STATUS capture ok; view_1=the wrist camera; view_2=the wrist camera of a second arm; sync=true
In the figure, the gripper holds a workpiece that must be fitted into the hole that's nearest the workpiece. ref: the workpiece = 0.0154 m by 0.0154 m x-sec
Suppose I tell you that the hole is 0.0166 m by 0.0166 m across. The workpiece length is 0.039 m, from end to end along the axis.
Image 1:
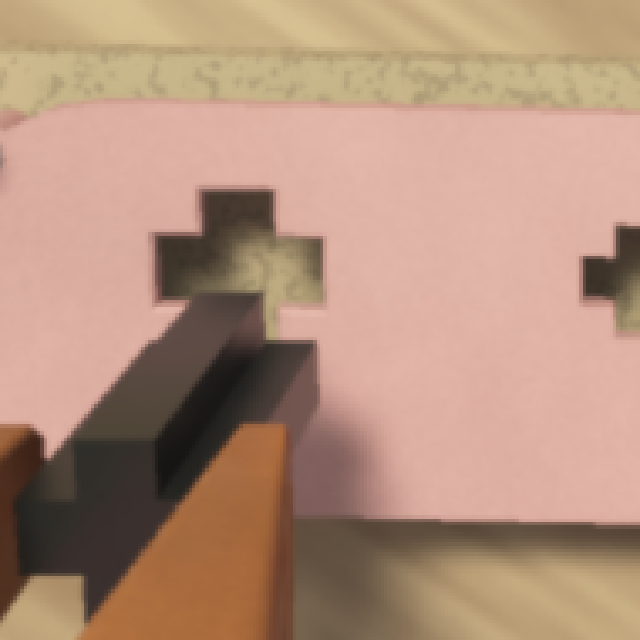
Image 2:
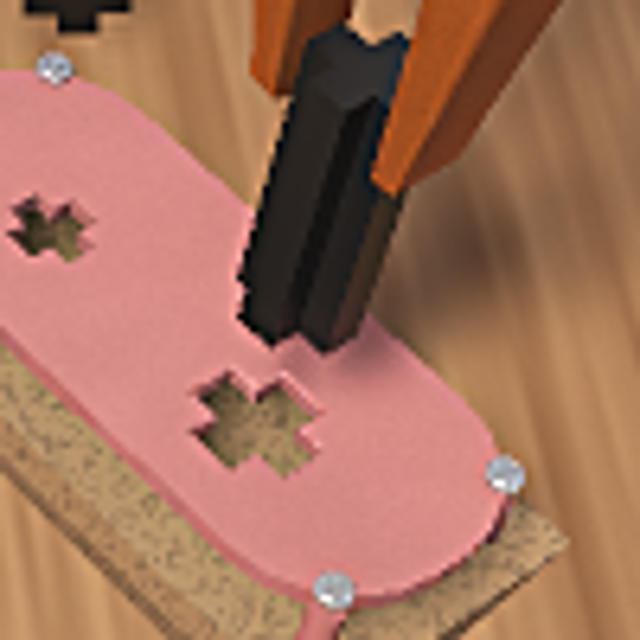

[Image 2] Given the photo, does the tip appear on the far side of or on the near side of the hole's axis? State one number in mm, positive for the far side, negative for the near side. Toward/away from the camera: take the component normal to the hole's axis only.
5.9
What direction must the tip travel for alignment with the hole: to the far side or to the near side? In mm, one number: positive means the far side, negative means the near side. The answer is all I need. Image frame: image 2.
-5.9
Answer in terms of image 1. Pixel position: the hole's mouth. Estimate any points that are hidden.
(238, 273)
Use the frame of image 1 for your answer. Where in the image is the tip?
(235, 372)
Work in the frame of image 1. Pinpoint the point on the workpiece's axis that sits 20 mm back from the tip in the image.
(182, 448)
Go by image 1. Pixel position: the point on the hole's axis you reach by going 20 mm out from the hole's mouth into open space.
(189, 332)
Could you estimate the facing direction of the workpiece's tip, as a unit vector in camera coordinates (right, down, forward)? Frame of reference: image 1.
[0.00, -0.22, 0.98]
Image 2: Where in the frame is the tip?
(296, 307)
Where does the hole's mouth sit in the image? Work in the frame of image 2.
(258, 420)
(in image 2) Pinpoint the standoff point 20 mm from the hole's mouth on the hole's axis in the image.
(291, 313)
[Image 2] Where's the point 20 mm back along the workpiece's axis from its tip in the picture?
(334, 191)
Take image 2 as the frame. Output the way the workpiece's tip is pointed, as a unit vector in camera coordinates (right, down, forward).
[-0.19, 0.62, 0.76]
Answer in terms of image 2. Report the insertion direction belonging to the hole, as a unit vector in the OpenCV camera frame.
[-0.18, 0.62, 0.77]
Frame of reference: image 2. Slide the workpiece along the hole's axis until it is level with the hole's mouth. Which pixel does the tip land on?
(271, 388)
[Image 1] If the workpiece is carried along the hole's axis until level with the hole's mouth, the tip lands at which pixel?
(269, 324)
